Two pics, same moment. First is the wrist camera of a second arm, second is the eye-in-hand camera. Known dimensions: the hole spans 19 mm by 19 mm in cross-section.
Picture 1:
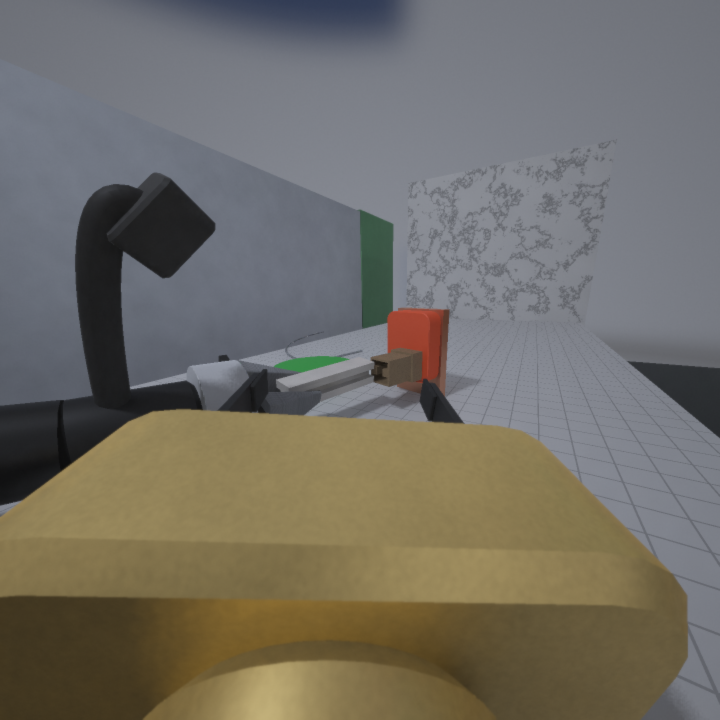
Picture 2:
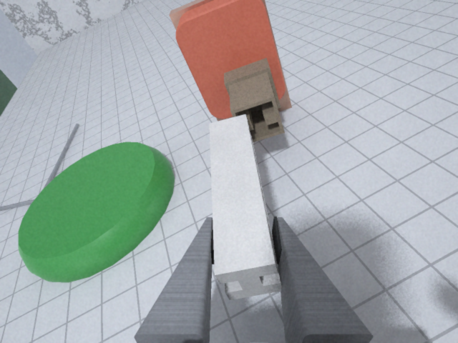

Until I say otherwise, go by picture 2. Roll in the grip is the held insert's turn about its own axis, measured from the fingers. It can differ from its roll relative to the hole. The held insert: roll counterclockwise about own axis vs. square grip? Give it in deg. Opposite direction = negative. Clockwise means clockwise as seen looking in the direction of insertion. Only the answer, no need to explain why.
+14
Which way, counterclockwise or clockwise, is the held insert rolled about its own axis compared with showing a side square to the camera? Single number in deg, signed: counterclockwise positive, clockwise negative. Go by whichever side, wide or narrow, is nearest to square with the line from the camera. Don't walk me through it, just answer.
+8
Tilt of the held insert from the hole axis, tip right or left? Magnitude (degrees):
2° left
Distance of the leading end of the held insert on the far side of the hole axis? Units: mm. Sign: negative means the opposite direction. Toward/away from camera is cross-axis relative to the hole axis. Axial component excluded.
+3.3
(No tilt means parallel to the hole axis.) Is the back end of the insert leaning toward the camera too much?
No
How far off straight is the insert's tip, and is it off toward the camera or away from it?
2°, toward the camera
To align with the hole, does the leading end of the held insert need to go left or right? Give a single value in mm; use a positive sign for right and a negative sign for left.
+14.3
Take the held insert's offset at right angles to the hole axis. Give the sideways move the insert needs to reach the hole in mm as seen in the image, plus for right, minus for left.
+14.3 mm
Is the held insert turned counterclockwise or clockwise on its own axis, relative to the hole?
clockwise
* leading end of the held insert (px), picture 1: (366, 369)
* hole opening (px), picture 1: (379, 371)
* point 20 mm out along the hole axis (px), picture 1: (362, 376)
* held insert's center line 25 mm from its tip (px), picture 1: (345, 376)
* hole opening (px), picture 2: (258, 122)
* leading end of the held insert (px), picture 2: (231, 133)
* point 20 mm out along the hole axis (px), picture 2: (262, 145)
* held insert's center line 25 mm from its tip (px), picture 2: (235, 165)
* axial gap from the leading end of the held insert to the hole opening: 2.0 mm
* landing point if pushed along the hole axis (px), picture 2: (231, 131)
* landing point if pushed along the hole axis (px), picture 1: (368, 368)
